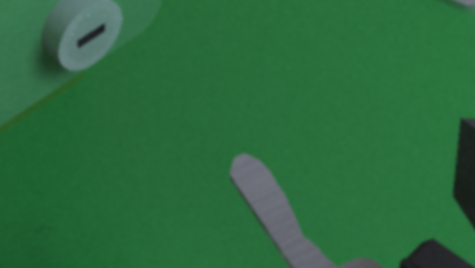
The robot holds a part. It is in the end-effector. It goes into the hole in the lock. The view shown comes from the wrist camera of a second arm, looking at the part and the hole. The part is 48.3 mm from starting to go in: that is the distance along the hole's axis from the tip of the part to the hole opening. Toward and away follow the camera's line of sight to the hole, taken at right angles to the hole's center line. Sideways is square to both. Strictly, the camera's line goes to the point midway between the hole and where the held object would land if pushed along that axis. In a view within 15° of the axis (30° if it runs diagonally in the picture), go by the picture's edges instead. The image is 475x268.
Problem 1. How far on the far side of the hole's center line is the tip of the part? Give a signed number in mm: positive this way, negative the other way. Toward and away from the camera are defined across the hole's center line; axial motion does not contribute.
+0.6

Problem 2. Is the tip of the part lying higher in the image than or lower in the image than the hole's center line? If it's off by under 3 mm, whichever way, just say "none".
none

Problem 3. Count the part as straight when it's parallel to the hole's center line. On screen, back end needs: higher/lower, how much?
Higher, 14°

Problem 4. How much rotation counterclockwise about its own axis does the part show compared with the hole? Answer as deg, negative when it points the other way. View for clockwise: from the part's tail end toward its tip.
+3

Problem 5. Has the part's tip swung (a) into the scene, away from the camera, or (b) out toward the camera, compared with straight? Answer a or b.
a

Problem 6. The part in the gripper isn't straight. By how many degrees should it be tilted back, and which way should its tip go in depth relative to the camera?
8°, tip toward the camera
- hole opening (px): (91, 35)
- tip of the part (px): (239, 158)
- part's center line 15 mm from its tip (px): (276, 212)
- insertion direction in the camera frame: [-0.68, -0.53, 0.51]
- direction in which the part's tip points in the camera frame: [-0.45, -0.64, 0.62]
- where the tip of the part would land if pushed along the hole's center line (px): (91, 38)
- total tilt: 16°
